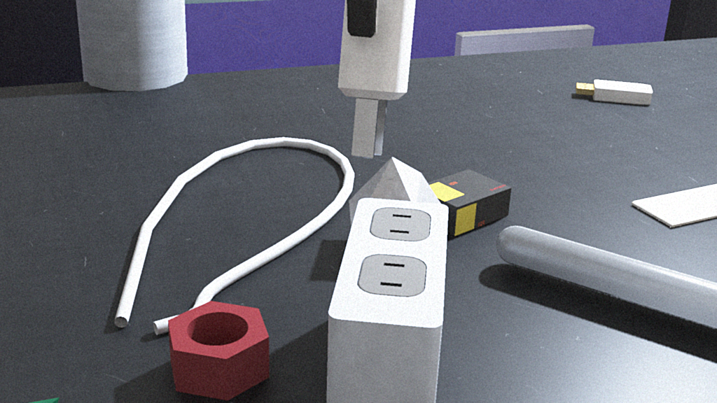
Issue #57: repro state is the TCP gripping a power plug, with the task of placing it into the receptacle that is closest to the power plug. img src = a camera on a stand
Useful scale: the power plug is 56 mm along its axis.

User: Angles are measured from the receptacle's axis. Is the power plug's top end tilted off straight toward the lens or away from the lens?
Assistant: Away from the lens, 17 degrees.
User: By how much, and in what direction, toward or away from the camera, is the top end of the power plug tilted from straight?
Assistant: 17° away from the camera
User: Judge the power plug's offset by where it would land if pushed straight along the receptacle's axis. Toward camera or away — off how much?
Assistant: 7.9 mm toward the camera.
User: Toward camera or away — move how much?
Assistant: 7.9 mm away from the camera.
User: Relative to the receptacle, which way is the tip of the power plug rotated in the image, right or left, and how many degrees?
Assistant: Left, 2 degrees
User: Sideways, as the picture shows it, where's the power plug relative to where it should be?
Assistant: Too far left
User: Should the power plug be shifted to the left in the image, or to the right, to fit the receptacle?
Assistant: It should be shifted to the right.
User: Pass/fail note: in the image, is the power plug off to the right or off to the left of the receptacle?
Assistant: Off to the left
